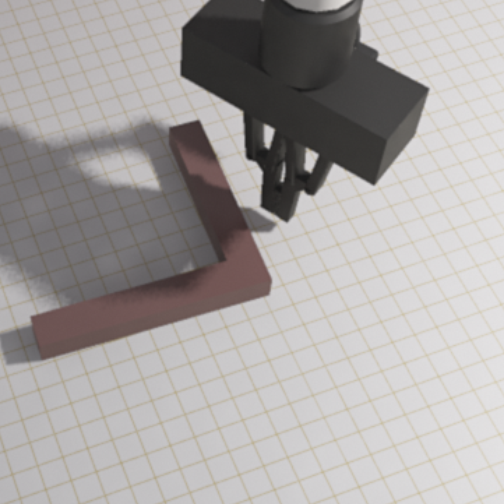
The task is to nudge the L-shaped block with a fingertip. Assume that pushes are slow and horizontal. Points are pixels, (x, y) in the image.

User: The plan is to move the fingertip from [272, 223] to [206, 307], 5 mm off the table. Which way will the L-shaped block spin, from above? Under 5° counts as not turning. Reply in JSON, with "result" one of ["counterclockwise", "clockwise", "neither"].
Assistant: {"result": "clockwise"}
